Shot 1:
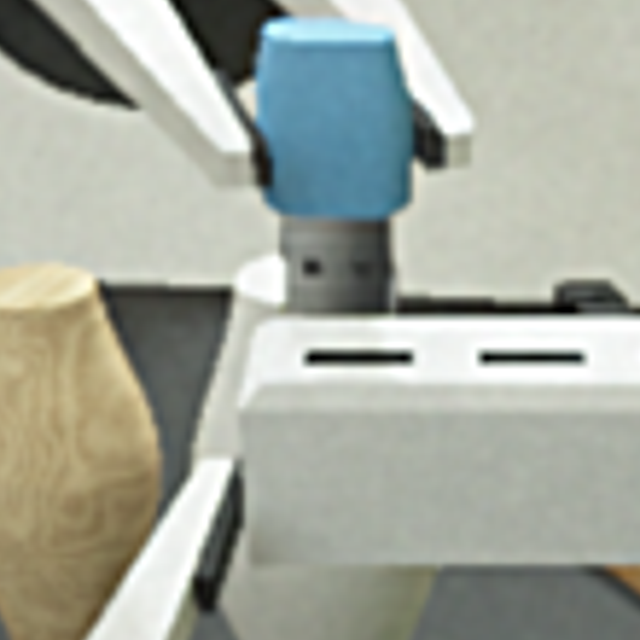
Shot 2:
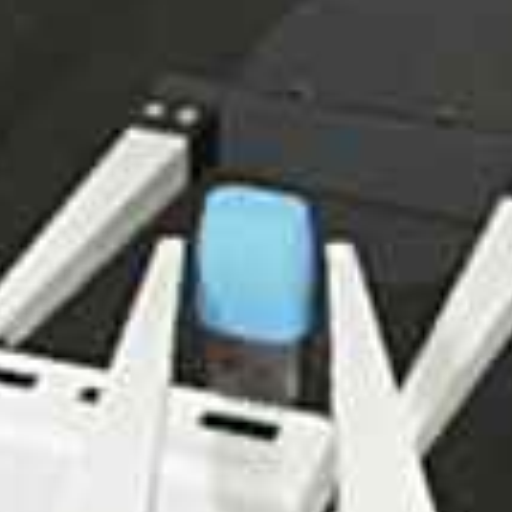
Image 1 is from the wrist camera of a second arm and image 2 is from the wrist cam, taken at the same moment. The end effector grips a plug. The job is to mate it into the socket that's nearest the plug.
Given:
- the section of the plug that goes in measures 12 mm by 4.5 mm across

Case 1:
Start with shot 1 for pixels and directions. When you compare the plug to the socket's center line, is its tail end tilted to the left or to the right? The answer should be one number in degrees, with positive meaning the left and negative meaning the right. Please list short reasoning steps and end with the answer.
Tip at x=341, y=308
30 mm back along its center line: x=331, y=33
If it were straight, that would be at x=331, y=33
The difference has a component of 0.0 px to the left
At about 10.06 px/mm, that's 0.0 / 10.06 = 0.0 mm
Its tail end leans asin(0.0 / 30) = 0° that way
Final answer: 0
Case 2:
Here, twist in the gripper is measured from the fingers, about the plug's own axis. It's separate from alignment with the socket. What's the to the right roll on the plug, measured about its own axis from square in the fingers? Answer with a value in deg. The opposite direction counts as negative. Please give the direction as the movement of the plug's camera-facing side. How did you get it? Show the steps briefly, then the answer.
Across its tip, its midline runs from x=285, y=307 to x=396, y=309
Square in the fingers, that would run from x=286, y=315 to x=394, y=302
So it's rolled about 19° to the left
Final answer: -19
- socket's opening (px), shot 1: x=359, y=357
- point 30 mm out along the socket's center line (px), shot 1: x=351, y=90
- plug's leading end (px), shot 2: x=251, y=394
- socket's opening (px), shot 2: x=238, y=426
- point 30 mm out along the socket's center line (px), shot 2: x=242, y=242
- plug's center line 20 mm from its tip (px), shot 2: x=254, y=271
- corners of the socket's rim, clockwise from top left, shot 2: x=204, y=408, x=284, y=425, x=274, y=443, x=193, y=426
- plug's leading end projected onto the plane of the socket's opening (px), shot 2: x=250, y=428
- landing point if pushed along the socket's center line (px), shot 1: x=342, y=357
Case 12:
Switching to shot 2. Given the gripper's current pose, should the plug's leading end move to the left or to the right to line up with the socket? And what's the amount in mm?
1.8 mm left
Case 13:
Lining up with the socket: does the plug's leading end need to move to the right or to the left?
left
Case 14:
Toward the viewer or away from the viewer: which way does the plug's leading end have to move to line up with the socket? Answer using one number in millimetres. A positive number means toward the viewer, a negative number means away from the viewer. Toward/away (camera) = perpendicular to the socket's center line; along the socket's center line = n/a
-0.4
